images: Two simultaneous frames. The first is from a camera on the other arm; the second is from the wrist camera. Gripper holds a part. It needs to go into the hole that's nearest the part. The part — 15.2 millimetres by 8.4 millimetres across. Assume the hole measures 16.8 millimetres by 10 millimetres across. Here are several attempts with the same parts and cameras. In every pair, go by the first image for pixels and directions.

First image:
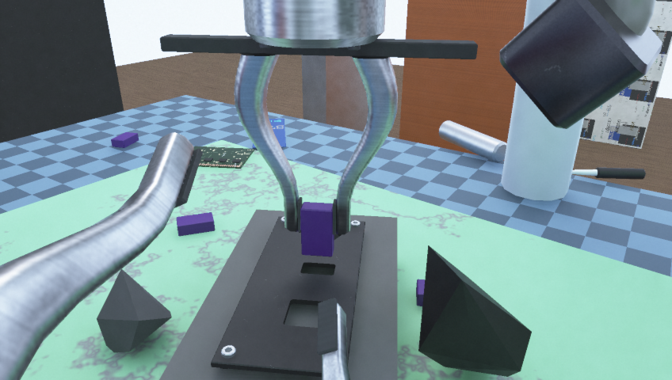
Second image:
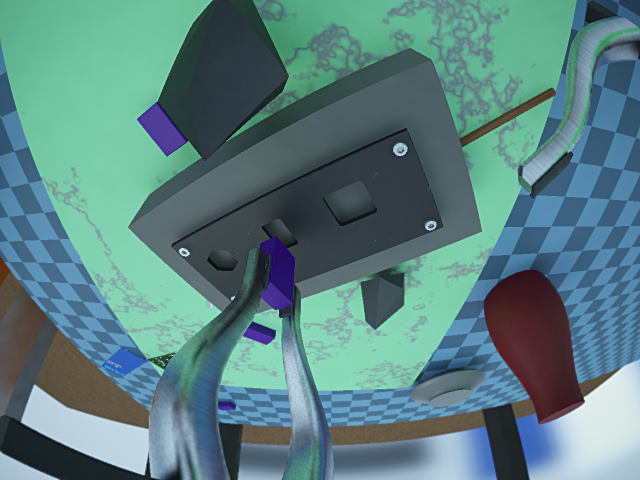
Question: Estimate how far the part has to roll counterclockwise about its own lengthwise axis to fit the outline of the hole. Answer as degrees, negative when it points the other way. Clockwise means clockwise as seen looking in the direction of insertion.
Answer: 0

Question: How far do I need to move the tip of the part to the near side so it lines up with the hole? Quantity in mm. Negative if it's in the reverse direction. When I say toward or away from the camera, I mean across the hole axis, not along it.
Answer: 0

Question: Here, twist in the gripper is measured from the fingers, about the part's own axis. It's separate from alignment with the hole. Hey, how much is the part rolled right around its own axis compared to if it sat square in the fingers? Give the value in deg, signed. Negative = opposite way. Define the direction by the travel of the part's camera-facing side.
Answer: 0

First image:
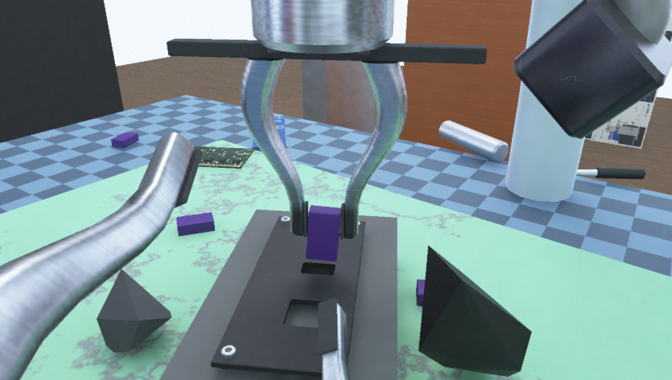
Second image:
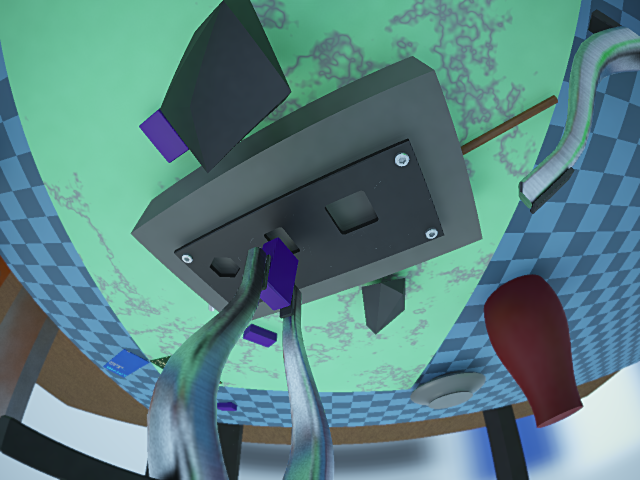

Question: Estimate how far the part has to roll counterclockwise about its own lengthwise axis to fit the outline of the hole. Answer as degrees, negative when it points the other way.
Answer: -3

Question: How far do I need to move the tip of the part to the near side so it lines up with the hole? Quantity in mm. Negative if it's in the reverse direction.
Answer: -2

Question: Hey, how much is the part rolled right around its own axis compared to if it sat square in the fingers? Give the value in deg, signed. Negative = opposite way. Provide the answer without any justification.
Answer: 3

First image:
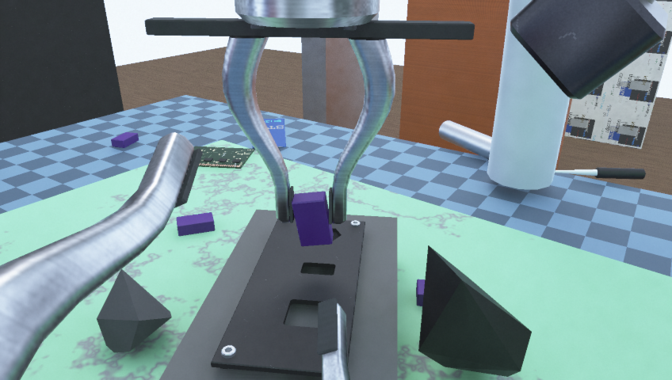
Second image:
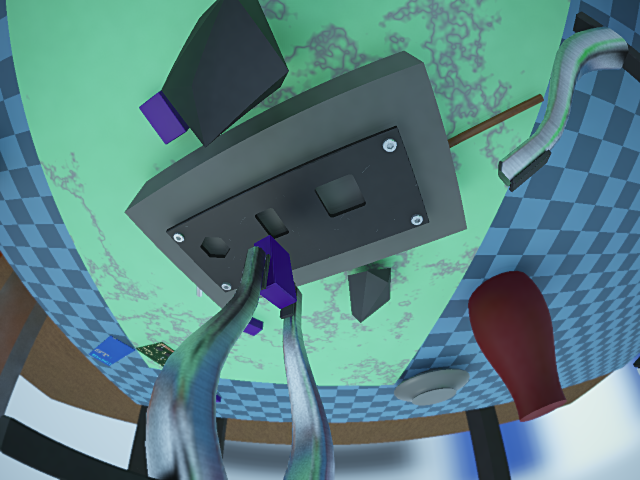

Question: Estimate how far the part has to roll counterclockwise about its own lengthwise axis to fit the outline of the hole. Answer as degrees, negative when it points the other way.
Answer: -3

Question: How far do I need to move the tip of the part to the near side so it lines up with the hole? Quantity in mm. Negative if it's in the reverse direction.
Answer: -2

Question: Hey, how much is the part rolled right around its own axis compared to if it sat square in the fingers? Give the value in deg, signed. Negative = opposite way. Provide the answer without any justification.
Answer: 0
